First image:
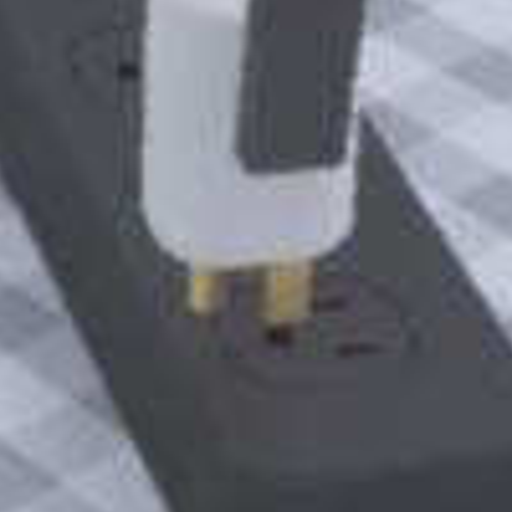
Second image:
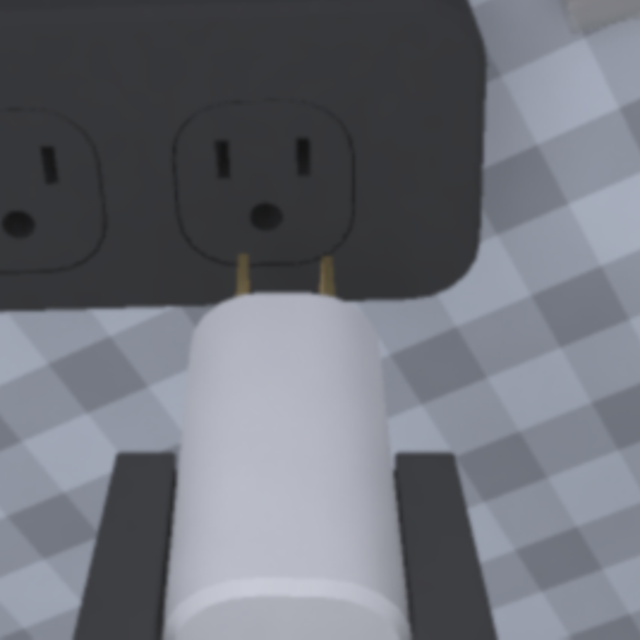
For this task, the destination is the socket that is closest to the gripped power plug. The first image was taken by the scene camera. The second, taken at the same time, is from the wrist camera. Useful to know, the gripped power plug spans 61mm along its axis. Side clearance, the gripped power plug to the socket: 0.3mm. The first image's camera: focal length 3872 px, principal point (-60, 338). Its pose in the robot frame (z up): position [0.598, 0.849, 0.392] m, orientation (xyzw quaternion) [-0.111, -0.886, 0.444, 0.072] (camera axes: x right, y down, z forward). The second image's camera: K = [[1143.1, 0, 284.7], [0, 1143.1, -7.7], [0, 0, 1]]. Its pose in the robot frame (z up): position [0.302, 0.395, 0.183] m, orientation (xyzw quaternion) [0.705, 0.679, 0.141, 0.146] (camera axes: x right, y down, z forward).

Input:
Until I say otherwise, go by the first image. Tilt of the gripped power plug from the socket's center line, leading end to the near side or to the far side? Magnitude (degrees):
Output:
Far side, 1 degree

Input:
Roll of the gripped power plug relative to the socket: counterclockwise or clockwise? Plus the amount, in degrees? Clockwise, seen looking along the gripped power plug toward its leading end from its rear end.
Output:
Clockwise, 4 degrees

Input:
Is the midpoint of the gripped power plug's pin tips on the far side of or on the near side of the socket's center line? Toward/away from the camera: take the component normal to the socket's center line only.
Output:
Near side

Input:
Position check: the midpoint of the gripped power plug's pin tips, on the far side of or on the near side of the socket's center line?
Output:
Near side

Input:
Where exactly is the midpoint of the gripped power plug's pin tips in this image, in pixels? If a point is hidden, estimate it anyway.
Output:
(242, 300)

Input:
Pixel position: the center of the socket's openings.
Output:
(313, 332)

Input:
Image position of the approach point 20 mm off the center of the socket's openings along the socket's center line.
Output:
(324, 229)

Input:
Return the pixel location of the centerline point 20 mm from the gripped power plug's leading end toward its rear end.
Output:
(247, 195)

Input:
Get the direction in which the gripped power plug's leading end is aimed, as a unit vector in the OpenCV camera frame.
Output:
[0.01, 0.79, 0.61]

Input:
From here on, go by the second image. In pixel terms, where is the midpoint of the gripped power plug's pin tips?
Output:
(283, 296)

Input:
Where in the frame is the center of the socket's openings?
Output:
(264, 186)

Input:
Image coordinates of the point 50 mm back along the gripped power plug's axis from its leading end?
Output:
(285, 587)

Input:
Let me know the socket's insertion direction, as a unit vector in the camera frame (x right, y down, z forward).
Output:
[0.00, -0.40, 0.92]

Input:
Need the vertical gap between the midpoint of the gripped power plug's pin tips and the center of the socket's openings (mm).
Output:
10.3 mm

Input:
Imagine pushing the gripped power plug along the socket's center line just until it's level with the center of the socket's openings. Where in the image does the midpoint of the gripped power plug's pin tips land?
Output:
(283, 256)

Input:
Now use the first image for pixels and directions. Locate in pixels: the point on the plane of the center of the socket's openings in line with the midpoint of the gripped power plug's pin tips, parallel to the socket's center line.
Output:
(237, 352)

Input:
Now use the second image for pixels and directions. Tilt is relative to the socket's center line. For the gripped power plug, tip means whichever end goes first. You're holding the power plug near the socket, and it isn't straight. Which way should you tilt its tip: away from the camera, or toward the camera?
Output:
away
